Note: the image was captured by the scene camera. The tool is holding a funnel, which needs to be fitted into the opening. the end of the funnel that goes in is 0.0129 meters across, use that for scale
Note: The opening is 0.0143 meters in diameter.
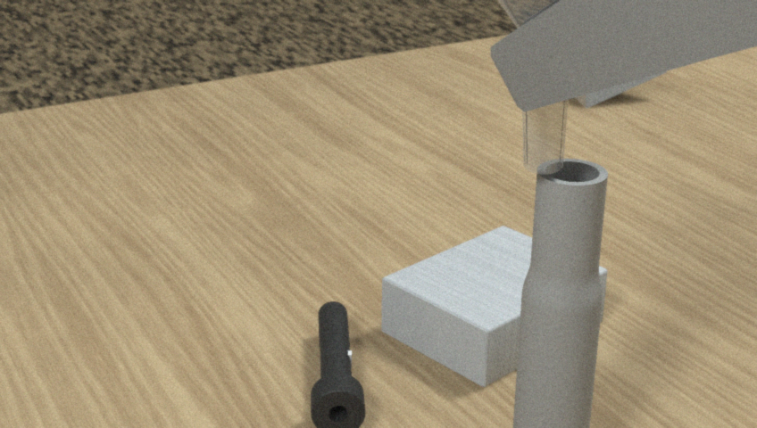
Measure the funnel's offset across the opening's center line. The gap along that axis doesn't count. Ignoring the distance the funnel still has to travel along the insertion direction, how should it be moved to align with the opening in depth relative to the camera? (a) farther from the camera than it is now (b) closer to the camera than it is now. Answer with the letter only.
a
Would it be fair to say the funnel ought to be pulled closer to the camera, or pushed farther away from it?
pushed
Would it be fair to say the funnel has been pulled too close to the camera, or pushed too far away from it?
pulled
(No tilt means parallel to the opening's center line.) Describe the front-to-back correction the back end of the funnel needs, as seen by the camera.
Leaning away from the camera
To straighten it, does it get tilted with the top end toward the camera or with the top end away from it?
Top away
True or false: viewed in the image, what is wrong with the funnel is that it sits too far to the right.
False
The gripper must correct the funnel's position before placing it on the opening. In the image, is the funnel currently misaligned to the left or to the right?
To the left
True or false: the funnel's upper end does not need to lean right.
false
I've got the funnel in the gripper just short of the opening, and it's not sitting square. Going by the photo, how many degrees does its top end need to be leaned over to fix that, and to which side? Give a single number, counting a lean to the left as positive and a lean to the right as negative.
-2°
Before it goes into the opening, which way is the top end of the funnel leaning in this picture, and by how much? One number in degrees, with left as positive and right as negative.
2°
